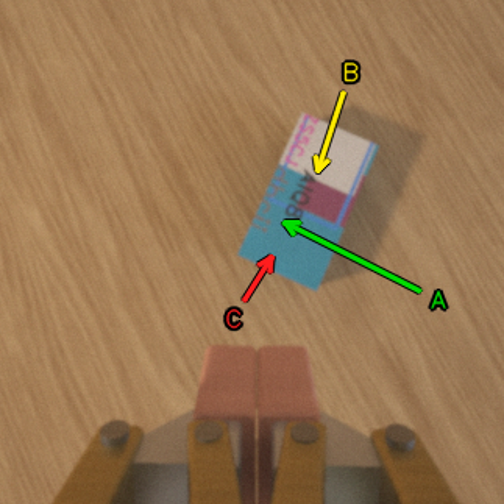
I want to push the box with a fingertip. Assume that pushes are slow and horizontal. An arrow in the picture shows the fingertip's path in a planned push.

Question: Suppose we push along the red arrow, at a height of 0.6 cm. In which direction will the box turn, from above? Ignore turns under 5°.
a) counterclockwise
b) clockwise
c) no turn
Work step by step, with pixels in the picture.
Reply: The push goes from [244, 299] to [271, 257].
In the picture, it goes mostly up.
The center of mass is at [306, 203].
The push's line passes through the center of mass.
Pushing up, through the center of mass, slides it with almost no turn.
Answer: c
